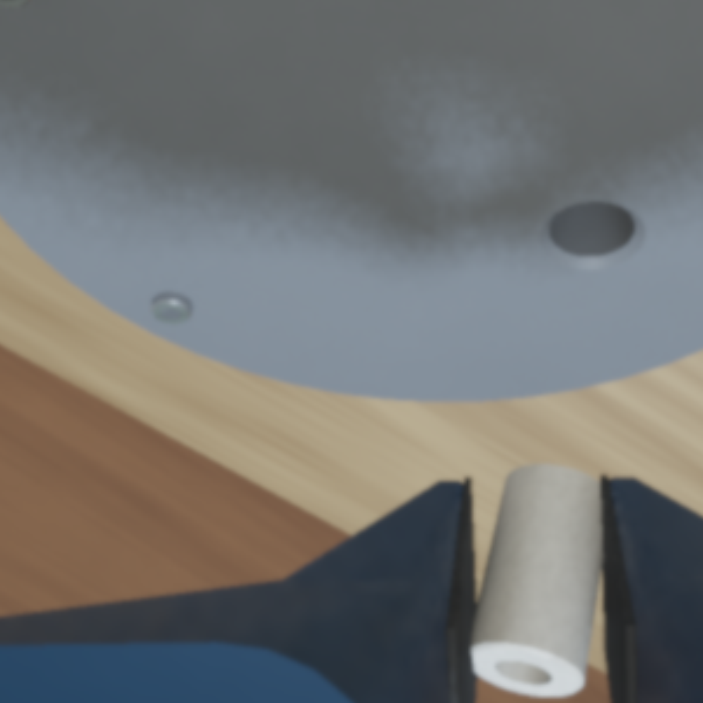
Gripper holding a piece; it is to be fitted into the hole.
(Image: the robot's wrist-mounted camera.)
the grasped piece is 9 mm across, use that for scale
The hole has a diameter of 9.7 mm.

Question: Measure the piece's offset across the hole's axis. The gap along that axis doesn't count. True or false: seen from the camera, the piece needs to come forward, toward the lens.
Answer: False
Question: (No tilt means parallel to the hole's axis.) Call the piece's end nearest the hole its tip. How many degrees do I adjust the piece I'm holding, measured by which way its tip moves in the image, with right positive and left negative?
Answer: -12°
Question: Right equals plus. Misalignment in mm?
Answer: -5 mm
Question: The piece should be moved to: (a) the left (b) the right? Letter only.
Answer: b
